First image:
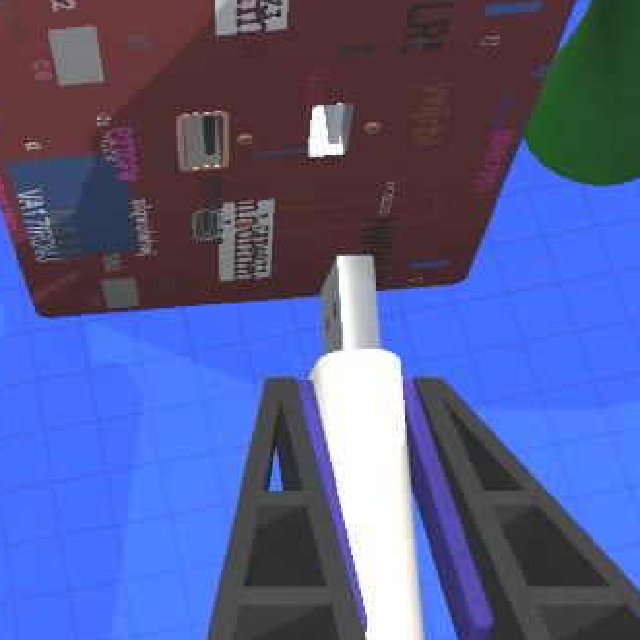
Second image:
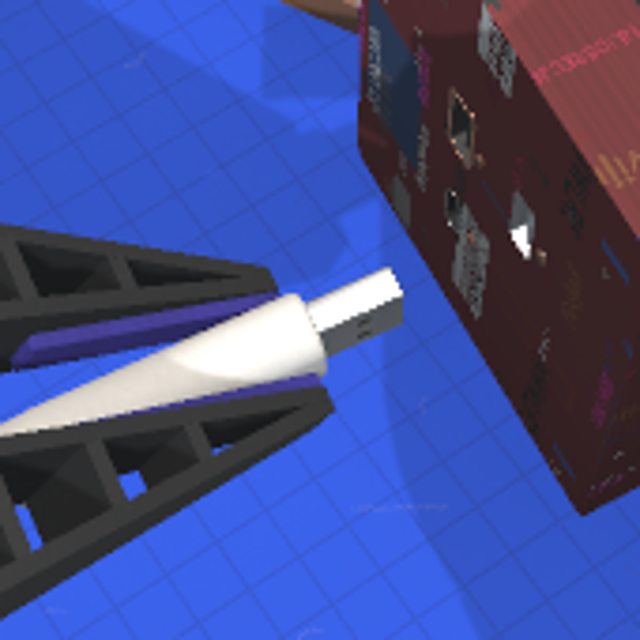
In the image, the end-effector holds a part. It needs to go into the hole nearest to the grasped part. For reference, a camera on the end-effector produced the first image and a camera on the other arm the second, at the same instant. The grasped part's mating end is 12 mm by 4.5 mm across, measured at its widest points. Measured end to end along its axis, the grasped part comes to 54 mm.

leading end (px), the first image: [346, 273]
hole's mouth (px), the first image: [330, 130]
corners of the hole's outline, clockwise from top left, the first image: [313, 106], [354, 102], [345, 153], [307, 157]
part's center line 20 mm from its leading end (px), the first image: [357, 432]
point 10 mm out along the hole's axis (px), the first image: [340, 201]
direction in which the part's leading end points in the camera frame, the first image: [0.00, -0.94, 0.35]
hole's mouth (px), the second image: [521, 224]
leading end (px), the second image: [396, 294]
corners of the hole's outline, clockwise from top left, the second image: [515, 187], [535, 218], [527, 260], [509, 231]
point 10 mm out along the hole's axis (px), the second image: [454, 257]
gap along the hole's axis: 18.4 mm
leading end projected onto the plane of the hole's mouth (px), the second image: [519, 234]
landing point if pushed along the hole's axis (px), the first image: [327, 142]
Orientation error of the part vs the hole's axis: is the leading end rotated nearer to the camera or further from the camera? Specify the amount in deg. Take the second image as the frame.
nearer, 4°
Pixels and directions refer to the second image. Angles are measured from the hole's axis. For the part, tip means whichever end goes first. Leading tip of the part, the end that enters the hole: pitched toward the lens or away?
Toward the lens
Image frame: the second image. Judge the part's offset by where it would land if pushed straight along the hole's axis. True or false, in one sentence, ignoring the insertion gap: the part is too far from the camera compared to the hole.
True, it is too far from the camera.
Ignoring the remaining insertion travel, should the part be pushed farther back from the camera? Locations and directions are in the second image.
No.
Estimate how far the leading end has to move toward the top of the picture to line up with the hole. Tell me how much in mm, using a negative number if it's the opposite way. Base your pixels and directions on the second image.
1.0
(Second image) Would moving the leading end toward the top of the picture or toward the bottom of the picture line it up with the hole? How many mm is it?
up, 1.0 mm
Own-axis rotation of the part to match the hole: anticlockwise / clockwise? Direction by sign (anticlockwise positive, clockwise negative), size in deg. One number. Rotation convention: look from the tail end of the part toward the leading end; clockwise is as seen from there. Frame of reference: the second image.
5
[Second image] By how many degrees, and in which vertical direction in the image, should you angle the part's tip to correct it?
2° up
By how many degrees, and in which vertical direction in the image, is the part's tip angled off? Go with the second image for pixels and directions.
2° down
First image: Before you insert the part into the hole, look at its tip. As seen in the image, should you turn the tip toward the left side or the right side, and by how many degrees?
The left side, 4 degrees
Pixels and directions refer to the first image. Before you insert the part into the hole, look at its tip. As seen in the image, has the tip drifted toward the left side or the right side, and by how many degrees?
The right side, 4 degrees
